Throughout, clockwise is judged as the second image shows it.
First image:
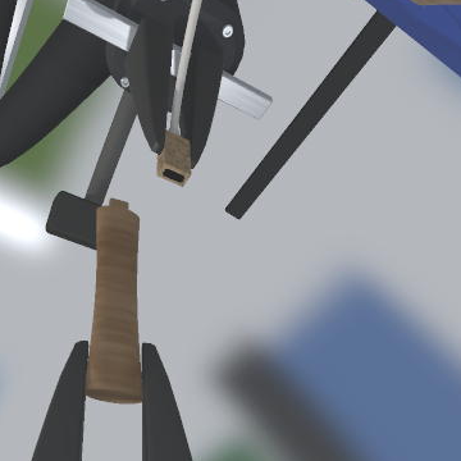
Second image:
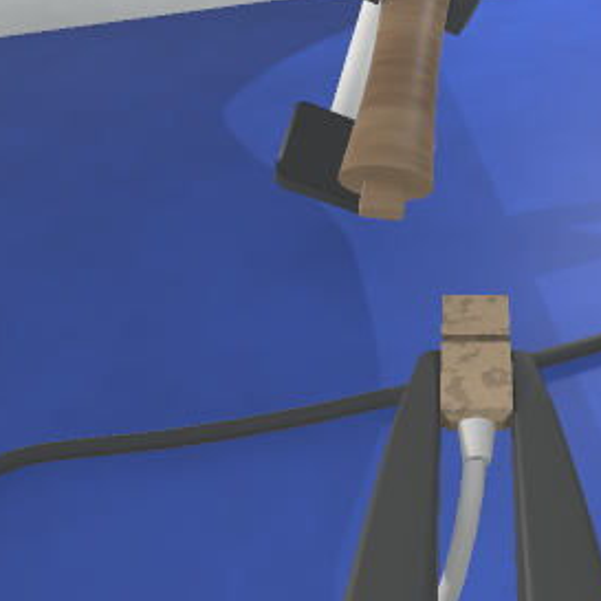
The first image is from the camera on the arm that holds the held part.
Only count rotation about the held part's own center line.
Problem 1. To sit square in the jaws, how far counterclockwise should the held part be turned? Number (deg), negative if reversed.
-16
